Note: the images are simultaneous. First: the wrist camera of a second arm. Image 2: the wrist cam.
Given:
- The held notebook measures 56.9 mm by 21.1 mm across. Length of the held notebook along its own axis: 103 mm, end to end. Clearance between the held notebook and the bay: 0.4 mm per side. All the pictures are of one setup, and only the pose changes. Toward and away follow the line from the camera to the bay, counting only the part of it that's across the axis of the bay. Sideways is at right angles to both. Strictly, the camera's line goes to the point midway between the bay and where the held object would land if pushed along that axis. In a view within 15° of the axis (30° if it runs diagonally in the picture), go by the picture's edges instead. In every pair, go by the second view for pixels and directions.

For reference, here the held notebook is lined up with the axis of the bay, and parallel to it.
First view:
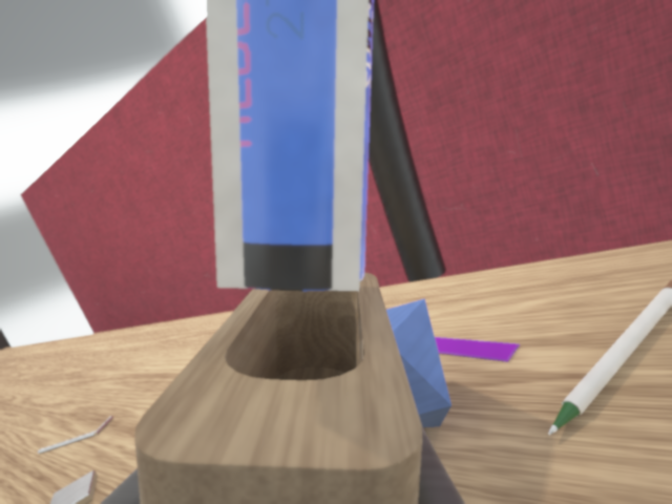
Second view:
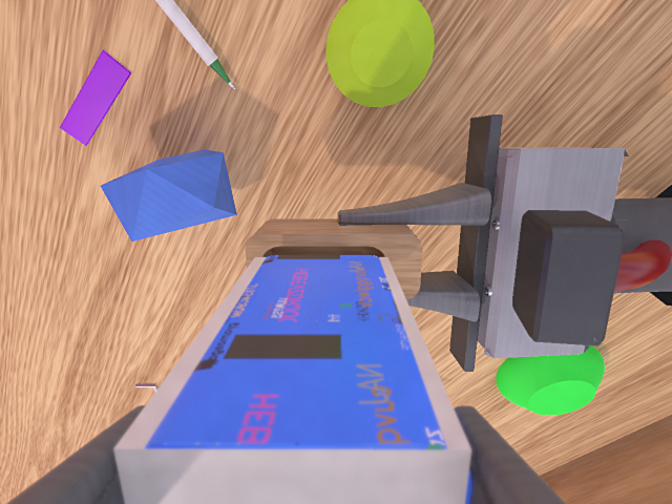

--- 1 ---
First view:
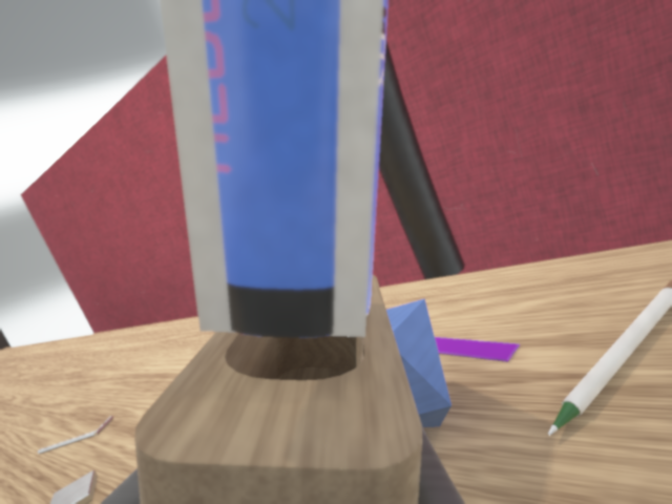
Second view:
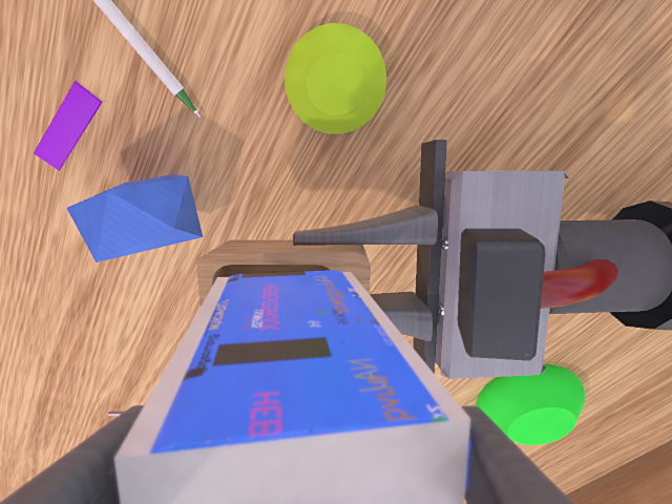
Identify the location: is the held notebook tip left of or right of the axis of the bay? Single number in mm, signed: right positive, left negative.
+7.0
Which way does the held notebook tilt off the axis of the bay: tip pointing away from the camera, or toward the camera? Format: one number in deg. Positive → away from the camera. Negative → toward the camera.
+5
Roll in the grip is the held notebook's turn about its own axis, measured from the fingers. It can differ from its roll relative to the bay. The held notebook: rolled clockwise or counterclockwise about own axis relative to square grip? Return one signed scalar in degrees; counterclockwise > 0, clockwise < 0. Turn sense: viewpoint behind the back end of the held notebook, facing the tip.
0
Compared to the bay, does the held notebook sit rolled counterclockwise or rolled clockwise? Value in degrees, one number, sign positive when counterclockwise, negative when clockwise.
0
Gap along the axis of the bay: 13.9 mm

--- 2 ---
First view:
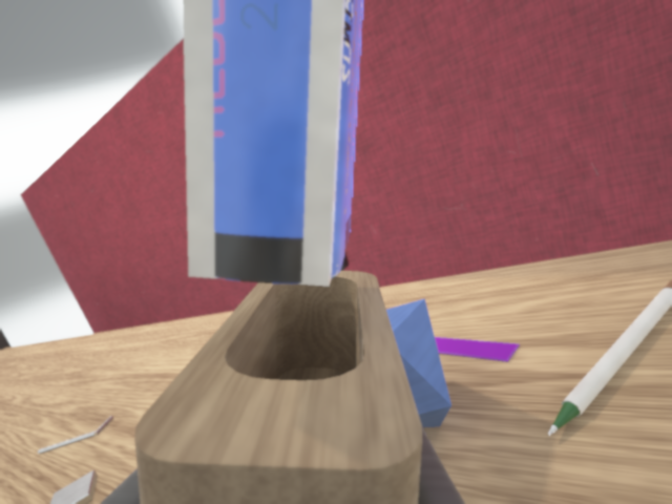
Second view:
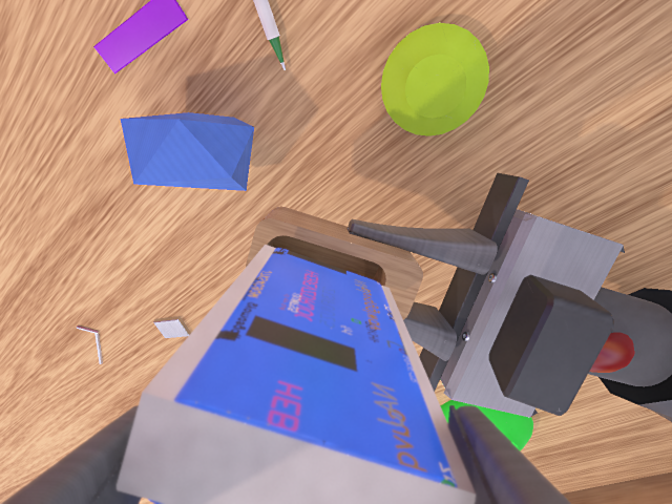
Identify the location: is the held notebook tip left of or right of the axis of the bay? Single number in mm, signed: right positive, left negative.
-0.5
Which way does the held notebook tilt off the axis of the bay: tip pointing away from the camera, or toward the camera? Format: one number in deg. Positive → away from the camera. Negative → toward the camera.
+2
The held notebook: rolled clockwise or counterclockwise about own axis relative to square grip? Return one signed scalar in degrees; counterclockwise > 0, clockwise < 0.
-20
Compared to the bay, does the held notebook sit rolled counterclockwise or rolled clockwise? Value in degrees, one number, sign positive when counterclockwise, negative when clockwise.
-3
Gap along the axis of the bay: 13.3 mm

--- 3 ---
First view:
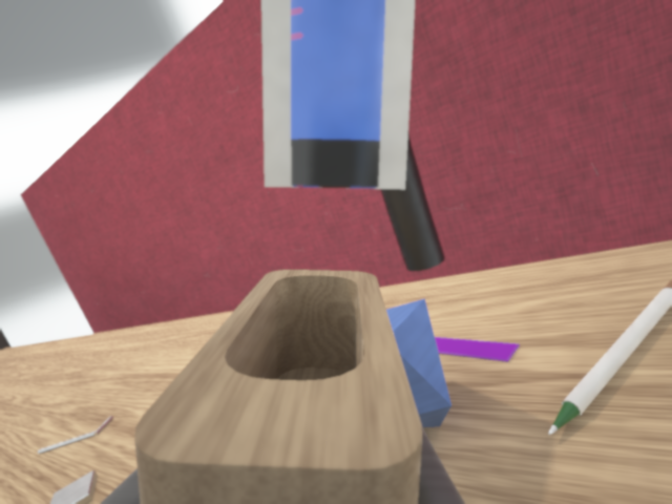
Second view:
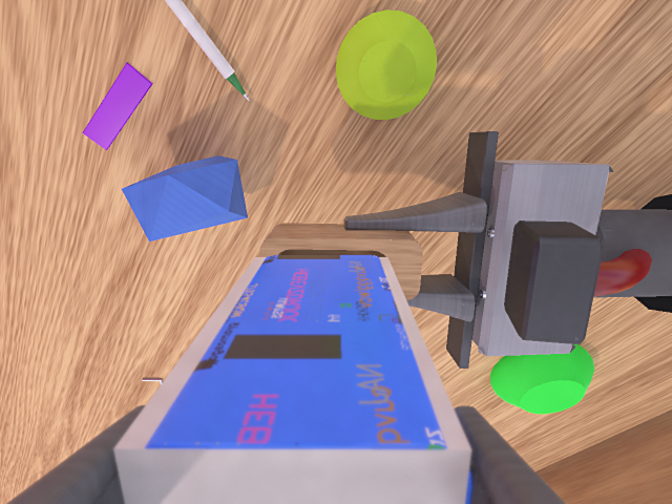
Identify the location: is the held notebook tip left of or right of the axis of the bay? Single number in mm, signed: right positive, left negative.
-3.7
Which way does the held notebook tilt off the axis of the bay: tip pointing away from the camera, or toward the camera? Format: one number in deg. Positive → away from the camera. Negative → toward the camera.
0
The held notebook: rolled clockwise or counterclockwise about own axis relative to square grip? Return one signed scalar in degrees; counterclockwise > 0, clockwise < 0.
0
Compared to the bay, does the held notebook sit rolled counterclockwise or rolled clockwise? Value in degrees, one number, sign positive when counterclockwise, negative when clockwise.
+1
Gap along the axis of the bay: 25.8 mm

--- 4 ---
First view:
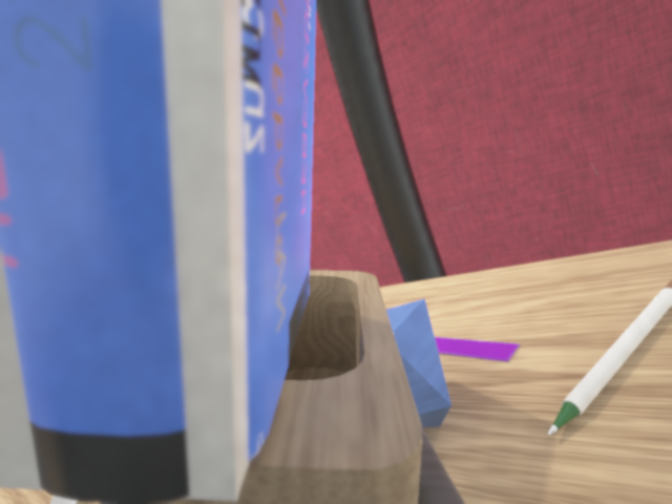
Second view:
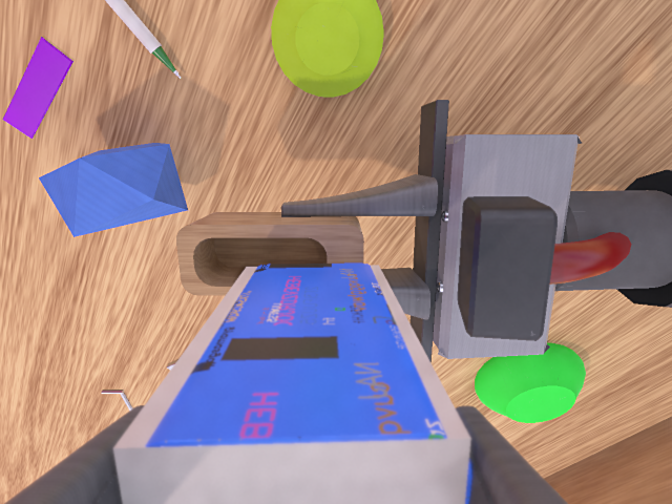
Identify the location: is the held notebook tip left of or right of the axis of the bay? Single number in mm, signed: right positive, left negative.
+25.4
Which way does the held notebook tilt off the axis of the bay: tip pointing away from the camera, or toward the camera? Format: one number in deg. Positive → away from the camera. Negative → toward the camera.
+2
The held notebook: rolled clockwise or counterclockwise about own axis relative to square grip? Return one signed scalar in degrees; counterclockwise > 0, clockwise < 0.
0
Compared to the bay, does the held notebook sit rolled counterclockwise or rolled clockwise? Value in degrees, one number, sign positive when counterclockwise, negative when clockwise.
0
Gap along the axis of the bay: 3.4 mm

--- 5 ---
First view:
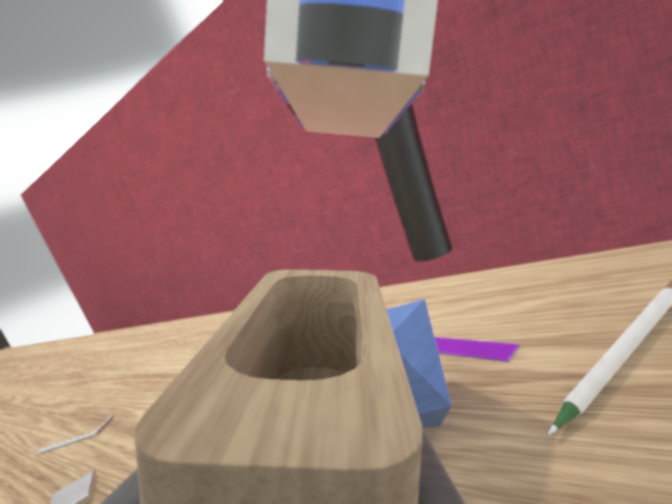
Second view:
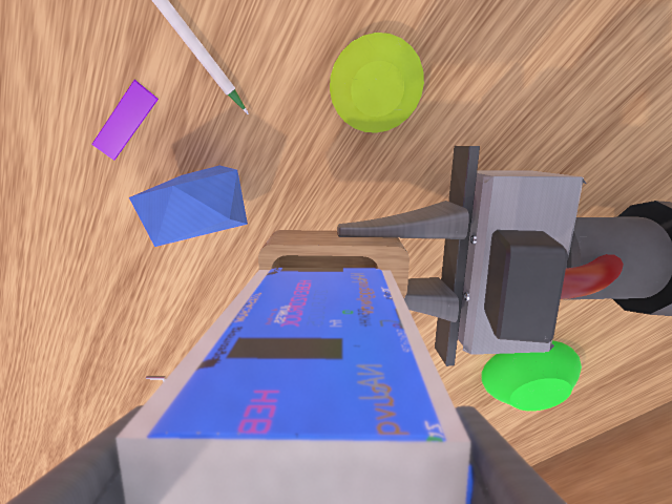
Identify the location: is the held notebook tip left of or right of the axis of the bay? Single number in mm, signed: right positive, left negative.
+1.1
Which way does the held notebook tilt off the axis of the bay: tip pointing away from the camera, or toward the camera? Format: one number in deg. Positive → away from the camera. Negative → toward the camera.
+4
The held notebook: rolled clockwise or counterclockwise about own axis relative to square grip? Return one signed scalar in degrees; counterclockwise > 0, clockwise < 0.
0
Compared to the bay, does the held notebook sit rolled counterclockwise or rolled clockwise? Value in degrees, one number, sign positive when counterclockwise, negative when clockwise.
+1
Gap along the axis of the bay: 39.2 mm
